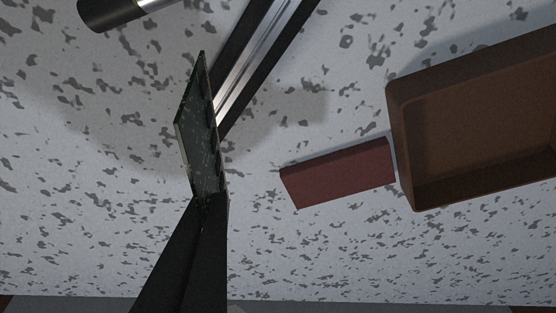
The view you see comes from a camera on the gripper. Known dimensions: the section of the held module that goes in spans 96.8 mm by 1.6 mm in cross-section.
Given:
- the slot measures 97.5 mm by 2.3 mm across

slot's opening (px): (240, 74)
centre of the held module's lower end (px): (218, 141)
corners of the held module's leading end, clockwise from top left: (201, 55), (205, 55), (229, 199), (226, 199)
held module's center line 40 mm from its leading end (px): (208, 198)
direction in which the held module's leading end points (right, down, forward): [-0.05, -0.64, 0.76]
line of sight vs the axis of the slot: 25 deg
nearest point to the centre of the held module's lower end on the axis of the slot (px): (236, 112)
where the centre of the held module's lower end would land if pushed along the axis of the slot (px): (225, 100)

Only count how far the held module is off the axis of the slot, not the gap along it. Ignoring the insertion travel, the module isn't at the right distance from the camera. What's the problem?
It's too far from the camera.

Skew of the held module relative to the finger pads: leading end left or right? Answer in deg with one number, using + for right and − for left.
0

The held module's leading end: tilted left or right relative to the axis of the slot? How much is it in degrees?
0 deg

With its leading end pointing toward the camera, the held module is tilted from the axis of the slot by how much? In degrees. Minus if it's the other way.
0

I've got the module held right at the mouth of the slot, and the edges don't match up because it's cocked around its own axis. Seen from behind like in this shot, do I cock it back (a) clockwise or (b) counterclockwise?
a
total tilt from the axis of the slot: 0 deg
